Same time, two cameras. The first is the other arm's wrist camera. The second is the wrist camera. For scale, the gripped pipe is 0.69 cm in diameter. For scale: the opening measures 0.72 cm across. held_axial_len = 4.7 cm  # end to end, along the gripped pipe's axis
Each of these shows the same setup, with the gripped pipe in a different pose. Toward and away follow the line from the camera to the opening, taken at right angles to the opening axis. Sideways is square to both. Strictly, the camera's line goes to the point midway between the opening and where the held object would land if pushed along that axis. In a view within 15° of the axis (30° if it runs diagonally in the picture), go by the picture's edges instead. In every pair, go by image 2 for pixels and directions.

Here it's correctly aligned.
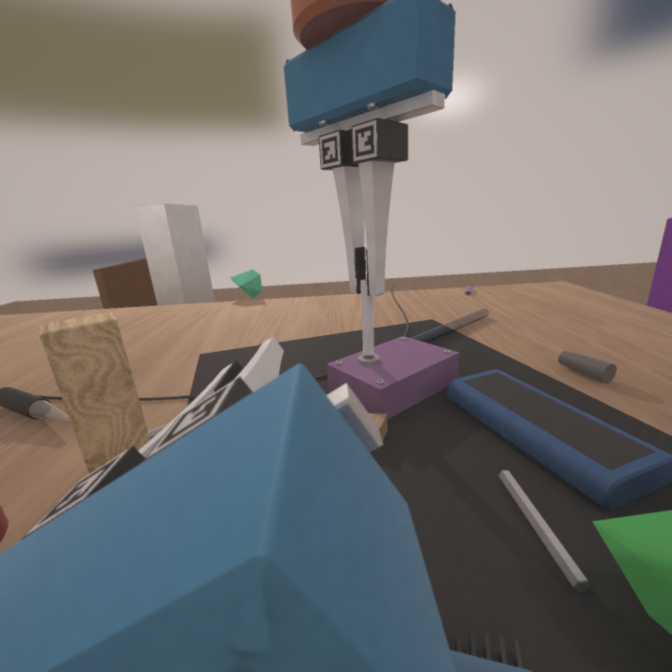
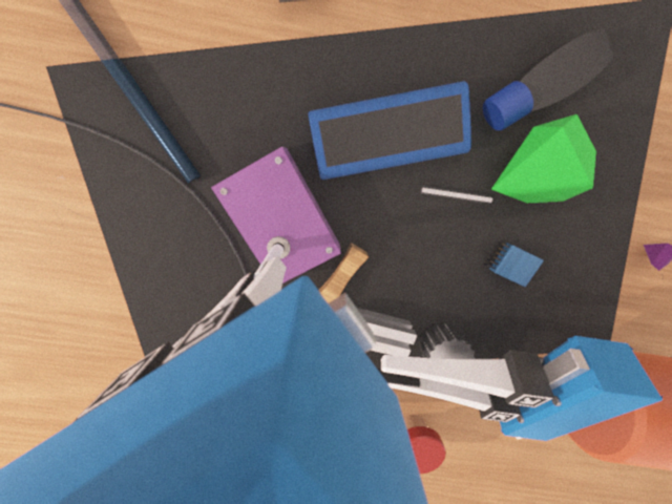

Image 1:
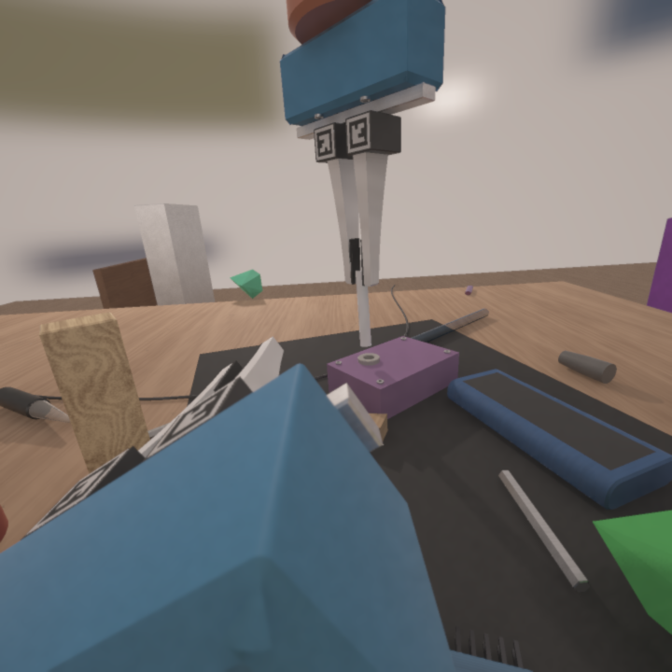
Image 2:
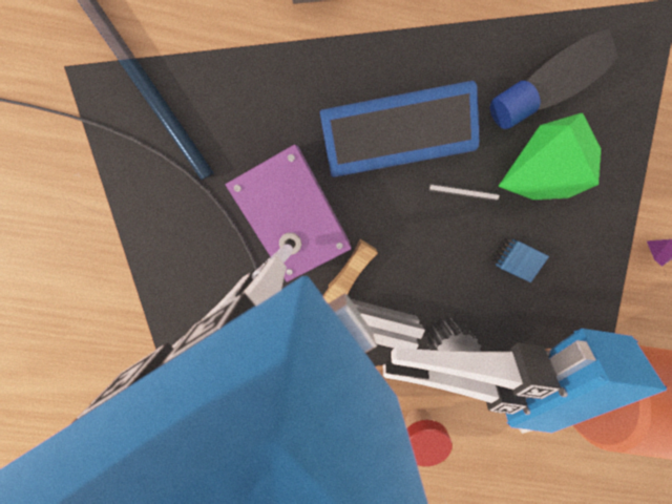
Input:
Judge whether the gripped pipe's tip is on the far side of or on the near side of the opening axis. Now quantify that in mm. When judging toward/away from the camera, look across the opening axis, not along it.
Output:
Far side, 2 mm

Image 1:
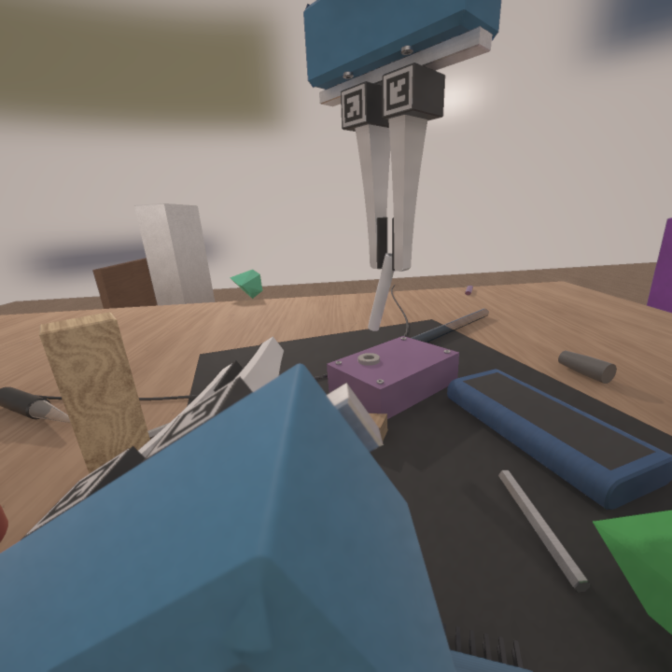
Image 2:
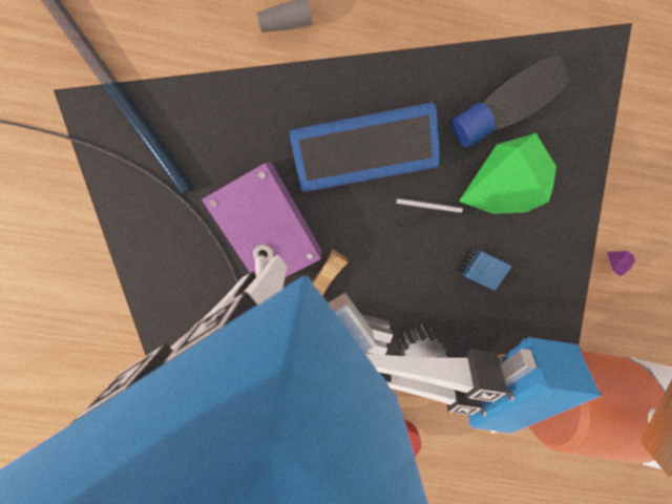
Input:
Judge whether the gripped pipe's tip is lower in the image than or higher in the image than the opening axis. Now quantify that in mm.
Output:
Higher, 2 mm

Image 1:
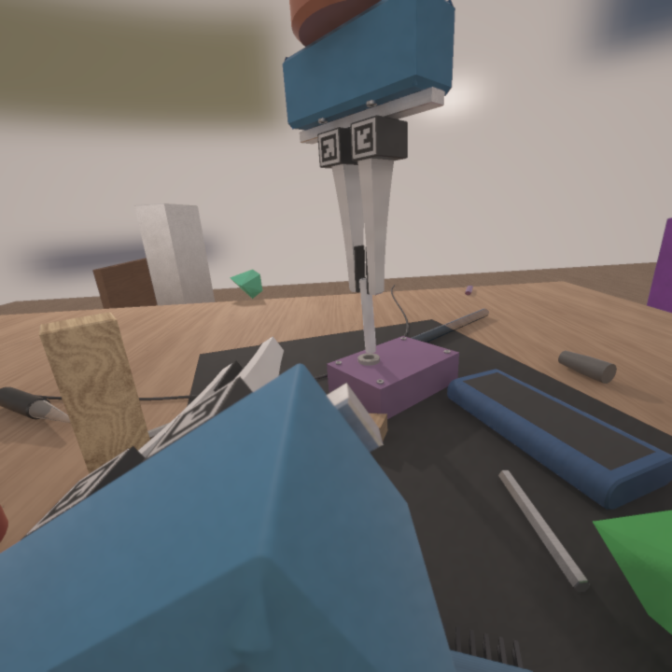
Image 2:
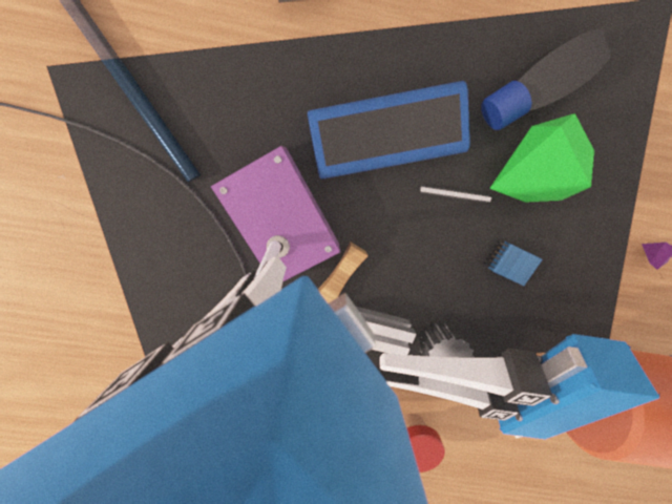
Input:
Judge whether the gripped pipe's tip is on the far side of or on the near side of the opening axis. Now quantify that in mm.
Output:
Near side, 1 mm

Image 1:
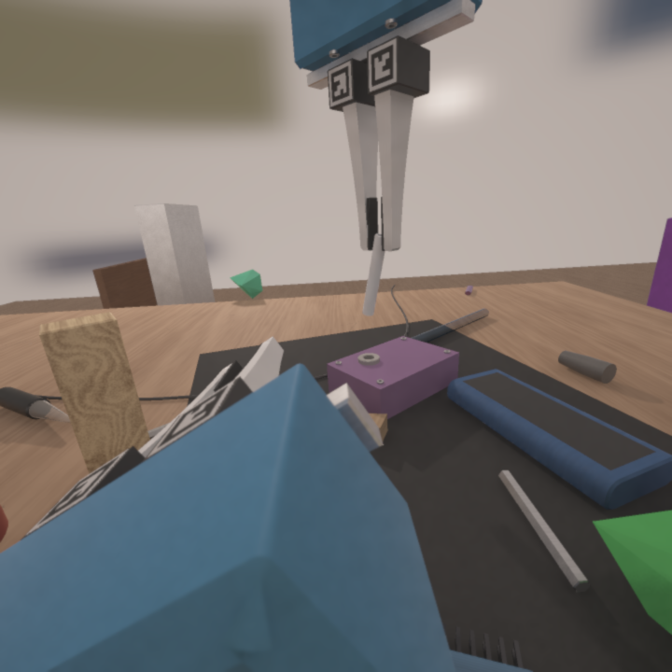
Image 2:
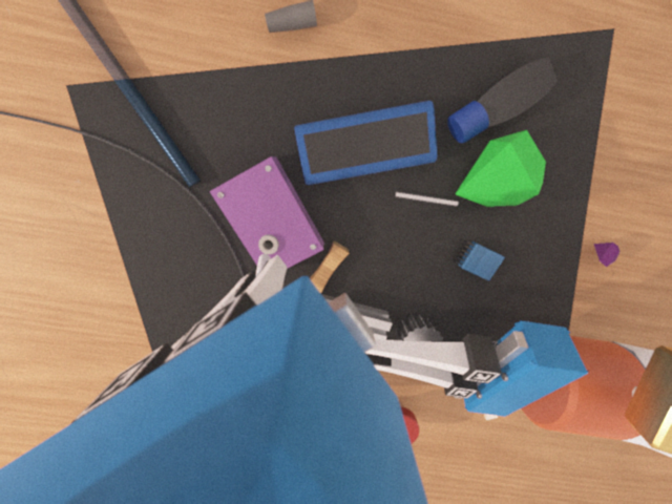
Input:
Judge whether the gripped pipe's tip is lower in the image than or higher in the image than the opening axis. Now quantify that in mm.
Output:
Lower, 1 mm
